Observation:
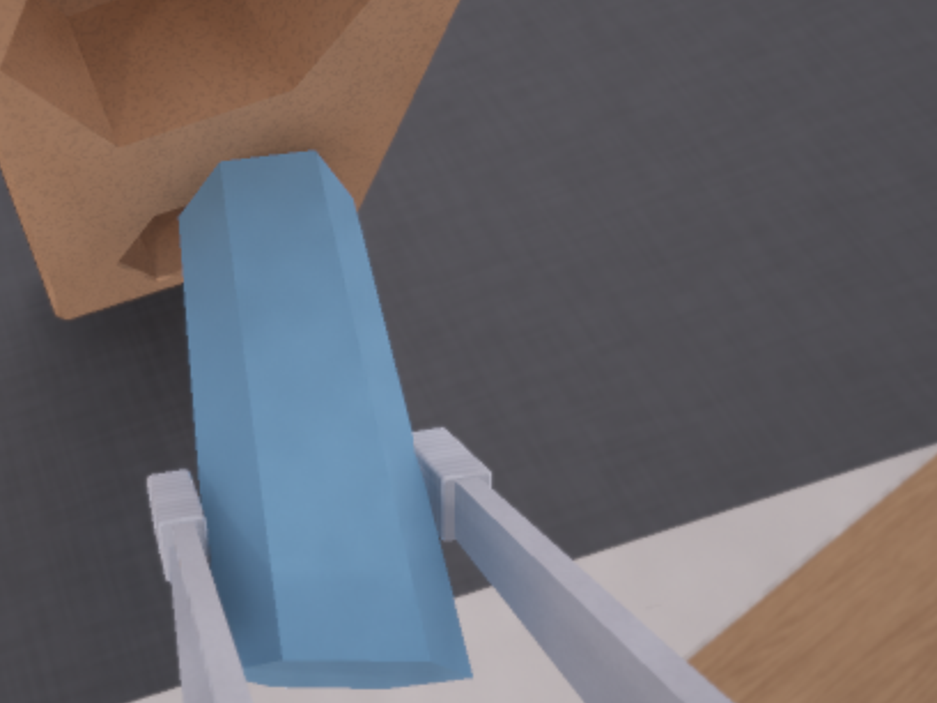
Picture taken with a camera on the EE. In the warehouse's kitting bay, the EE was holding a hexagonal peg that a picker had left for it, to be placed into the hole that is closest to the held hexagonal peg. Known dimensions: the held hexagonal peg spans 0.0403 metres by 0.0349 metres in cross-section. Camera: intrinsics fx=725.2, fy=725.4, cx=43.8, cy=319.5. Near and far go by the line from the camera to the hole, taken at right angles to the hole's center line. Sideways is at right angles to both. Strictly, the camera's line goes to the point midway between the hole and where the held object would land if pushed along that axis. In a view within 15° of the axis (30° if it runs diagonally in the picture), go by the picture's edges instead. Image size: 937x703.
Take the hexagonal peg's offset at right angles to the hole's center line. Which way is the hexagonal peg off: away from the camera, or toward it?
toward
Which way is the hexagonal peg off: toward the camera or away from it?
Toward the camera, 14.6 mm.
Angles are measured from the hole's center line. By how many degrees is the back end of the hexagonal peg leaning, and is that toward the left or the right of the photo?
12.6°, toward the left.
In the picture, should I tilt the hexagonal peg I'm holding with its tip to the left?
Yes
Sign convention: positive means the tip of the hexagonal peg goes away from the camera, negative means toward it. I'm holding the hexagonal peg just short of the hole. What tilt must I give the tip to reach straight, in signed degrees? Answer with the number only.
-15.1
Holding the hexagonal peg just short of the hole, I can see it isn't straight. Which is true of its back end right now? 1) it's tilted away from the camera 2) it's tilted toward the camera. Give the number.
2
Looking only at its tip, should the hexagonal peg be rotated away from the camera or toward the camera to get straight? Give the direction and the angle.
Toward the camera, 15.1°
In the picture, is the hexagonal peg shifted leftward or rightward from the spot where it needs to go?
It's shifted rightward.
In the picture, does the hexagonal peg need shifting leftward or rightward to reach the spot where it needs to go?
It needs shifting leftward.
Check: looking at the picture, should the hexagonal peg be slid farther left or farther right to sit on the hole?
Farther left
